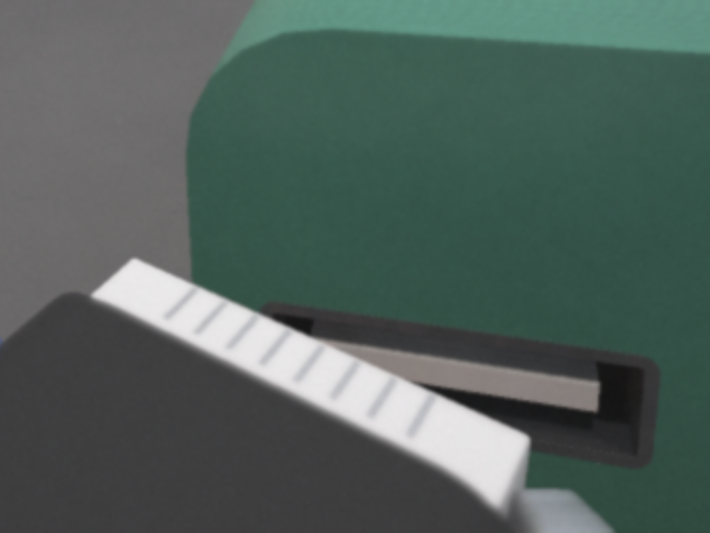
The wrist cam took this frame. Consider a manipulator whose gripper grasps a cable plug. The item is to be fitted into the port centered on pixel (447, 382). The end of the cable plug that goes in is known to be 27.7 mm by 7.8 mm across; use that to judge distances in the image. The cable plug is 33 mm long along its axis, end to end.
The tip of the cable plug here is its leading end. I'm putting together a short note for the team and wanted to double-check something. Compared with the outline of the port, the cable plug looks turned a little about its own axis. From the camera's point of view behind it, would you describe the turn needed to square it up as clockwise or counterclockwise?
Counterclockwise
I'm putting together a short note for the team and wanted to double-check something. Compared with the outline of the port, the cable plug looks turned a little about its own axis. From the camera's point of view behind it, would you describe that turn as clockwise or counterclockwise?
Clockwise
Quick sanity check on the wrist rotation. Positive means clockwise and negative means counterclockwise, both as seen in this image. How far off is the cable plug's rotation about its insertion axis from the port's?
3°
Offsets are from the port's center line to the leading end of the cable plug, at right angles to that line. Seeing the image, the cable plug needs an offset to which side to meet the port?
The right
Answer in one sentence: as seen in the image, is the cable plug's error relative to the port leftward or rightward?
Its error is leftward.
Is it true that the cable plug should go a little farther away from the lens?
Yes
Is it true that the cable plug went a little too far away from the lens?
No
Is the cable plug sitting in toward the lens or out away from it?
in
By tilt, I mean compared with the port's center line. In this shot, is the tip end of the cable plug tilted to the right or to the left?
It's tilted to the right.
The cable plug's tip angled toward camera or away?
toward
